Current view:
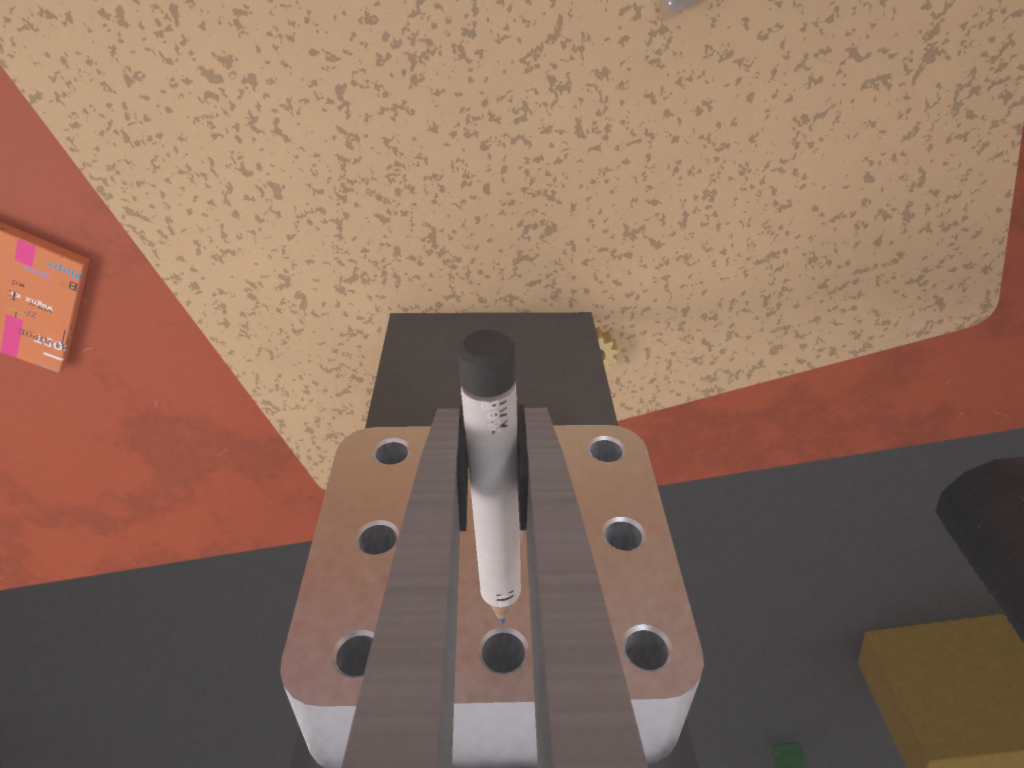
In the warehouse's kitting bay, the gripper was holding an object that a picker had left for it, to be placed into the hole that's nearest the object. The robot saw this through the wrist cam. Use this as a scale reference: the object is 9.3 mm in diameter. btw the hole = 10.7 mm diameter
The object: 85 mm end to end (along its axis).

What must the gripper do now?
Tilt the object's tail end 2.0° to the right and 2.8° away from the viewer, pivoting on its leading end. Move the object 2.9 mm toward the viewer. Then slide it straight in.
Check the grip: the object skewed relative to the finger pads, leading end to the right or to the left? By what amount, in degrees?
Right, 2.1°
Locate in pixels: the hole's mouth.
(503, 650)
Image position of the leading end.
(502, 621)
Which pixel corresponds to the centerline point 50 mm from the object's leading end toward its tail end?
(494, 487)
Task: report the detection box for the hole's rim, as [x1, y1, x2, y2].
[482, 630, 525, 670]
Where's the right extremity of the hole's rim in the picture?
(525, 650)
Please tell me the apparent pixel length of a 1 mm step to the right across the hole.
4.0
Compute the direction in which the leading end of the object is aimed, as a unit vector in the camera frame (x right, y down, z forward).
[0.02, 0.76, 0.65]
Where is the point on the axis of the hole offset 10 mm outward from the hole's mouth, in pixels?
(503, 627)
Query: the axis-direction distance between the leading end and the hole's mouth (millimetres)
7.8 mm
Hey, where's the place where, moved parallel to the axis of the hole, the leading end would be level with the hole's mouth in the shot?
(502, 639)
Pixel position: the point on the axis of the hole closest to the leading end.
(503, 632)
